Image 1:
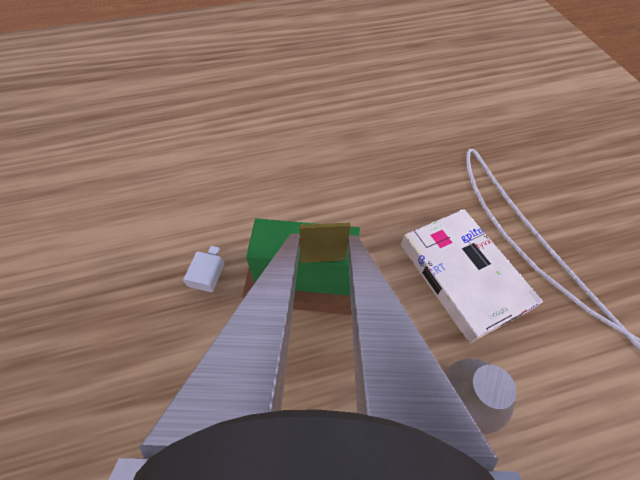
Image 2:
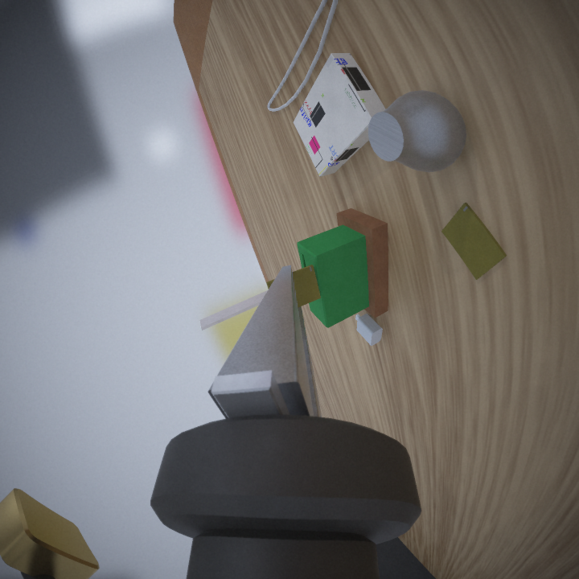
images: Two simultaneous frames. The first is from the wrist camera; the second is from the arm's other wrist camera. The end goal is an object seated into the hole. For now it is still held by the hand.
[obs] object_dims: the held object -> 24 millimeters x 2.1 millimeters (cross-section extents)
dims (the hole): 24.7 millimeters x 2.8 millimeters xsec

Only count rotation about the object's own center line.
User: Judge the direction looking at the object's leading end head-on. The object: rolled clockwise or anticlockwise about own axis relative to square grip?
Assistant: Clockwise
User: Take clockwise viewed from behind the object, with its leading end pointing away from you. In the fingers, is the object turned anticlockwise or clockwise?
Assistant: Anticlockwise
